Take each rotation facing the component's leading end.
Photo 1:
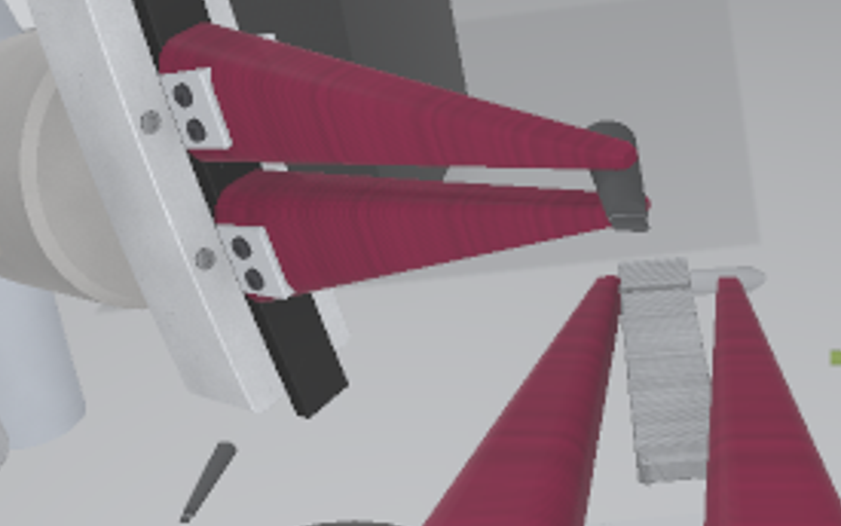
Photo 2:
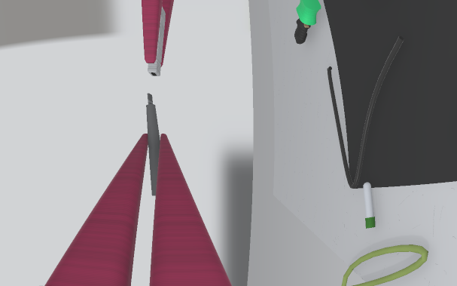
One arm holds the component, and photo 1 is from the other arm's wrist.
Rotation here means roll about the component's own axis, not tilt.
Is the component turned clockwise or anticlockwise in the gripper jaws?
Clockwise

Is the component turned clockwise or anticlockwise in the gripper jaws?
Clockwise
